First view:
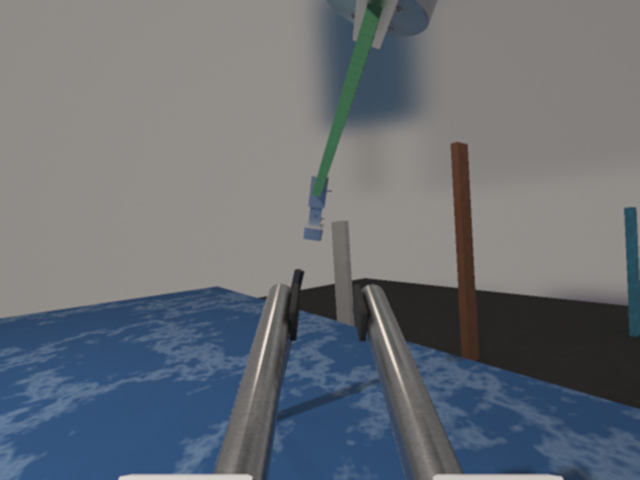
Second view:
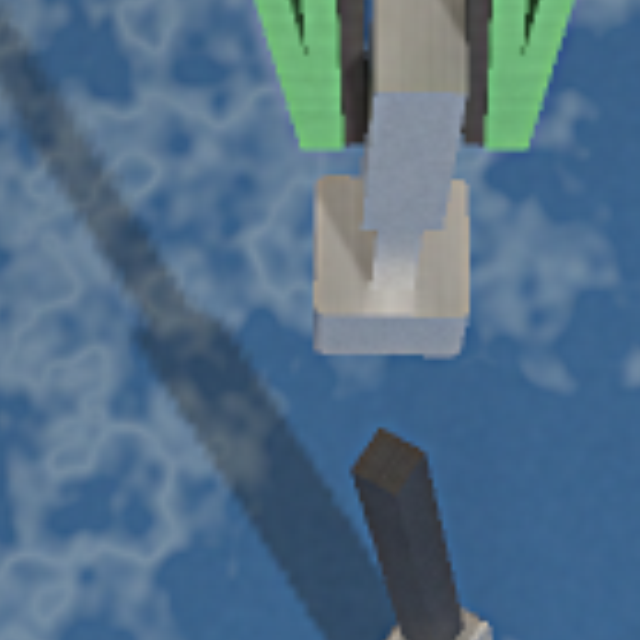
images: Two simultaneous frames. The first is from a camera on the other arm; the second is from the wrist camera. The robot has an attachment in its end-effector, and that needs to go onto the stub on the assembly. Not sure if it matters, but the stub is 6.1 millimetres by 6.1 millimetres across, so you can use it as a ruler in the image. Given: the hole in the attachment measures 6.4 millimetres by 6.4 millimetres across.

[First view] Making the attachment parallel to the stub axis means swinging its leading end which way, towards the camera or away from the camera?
towards
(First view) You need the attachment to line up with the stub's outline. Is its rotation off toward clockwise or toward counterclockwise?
It's off toward counterclockwise.
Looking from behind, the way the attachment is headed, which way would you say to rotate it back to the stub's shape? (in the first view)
Clockwise.
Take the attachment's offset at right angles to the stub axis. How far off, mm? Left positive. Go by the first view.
-4.4 mm
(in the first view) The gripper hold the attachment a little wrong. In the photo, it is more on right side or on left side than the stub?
Right side
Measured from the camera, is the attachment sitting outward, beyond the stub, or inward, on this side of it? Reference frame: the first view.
Inward
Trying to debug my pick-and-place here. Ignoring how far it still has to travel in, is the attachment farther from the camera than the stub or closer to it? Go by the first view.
Closer
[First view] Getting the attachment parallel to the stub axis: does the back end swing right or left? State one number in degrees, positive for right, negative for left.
+5
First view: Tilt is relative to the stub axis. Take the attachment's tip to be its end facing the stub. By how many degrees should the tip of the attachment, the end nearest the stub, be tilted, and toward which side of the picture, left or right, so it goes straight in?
5° to the left
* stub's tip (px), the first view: [299, 270]
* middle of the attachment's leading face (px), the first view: [312, 236]
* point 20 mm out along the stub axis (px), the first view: [304, 247]
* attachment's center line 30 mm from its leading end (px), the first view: [317, 200]
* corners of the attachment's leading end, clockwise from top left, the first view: [304, 232], [322, 235], [321, 241], [302, 238]
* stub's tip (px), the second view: [388, 460]
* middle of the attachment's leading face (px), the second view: [386, 287]
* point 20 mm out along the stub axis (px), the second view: [366, 380]
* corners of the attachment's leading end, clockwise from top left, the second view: [314, 220], [459, 223], [461, 357], [311, 354]
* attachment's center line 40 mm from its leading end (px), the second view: [412, 80]
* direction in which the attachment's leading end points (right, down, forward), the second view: [-0.07, 0.44, 0.90]
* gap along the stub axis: 31.1 mm
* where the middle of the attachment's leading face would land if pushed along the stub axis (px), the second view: [417, 423]
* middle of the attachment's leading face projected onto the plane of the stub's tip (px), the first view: [304, 272]
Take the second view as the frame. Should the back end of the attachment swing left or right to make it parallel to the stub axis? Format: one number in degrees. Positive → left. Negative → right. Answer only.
+8
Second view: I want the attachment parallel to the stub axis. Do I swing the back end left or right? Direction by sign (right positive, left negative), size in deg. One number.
-8
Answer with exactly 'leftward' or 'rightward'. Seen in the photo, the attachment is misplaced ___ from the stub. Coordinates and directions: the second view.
rightward
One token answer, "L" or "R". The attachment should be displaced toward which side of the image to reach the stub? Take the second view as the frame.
L
